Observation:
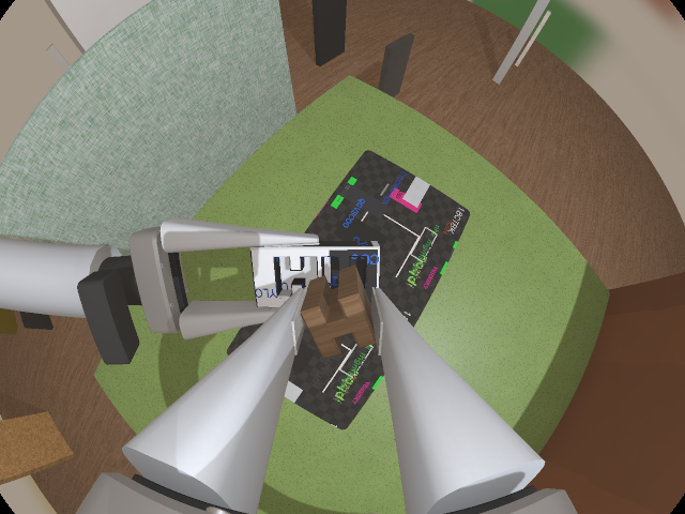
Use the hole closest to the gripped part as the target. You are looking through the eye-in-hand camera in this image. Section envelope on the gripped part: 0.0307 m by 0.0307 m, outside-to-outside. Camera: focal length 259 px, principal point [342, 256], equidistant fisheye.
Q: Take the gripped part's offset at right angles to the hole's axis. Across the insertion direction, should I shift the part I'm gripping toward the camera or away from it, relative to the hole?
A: I should shift it toward the camera.

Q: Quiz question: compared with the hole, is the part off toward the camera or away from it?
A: Away from it

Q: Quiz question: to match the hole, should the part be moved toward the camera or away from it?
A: Toward it

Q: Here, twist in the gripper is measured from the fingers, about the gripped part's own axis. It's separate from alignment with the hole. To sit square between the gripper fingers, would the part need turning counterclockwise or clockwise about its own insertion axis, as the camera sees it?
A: Clockwise

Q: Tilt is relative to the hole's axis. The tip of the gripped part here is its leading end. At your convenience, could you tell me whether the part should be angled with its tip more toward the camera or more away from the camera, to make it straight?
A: Away

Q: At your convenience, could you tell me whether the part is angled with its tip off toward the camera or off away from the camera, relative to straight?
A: Toward

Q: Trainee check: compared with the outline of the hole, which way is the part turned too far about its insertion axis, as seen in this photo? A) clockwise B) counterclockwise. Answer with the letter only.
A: B

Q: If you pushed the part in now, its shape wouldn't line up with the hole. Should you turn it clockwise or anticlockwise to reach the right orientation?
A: Turn it clockwise.

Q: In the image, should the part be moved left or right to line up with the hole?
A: Right
